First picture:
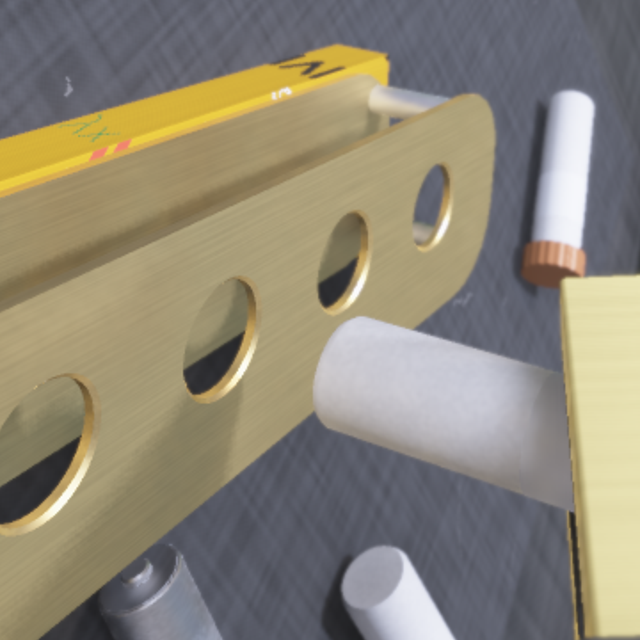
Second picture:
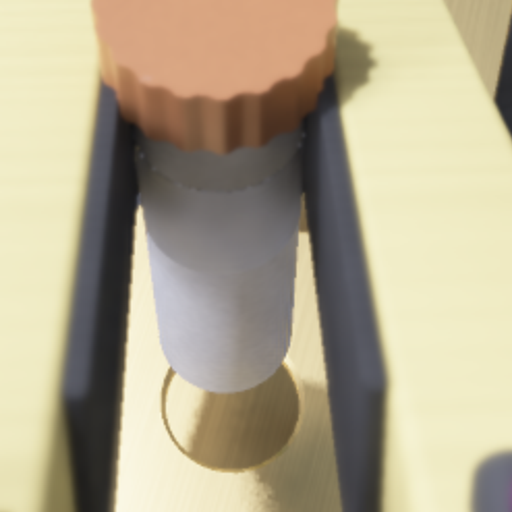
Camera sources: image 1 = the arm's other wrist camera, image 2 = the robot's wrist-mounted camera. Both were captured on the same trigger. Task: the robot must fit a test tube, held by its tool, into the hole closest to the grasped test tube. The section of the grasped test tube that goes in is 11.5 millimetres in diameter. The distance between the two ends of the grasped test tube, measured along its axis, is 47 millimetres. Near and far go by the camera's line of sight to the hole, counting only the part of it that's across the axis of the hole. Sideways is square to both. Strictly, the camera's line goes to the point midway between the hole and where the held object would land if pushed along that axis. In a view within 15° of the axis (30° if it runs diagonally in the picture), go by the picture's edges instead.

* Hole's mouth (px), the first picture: [224, 338]
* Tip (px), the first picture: [340, 369]
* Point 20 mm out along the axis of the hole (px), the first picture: [382, 389]
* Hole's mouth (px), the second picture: [232, 399]
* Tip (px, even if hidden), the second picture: [225, 332]
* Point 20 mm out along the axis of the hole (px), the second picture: [231, 309]
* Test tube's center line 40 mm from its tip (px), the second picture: [217, 65]
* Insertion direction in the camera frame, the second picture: [0.02, 0.62, 0.78]
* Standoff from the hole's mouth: 14.7 mm
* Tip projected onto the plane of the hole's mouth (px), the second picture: [227, 396]
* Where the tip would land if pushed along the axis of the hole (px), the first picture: [225, 333]
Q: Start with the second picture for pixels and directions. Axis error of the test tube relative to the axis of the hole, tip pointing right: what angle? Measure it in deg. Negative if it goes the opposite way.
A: 0
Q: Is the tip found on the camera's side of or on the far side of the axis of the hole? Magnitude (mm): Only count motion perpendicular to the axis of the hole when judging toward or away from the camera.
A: Far side, 0.3 mm
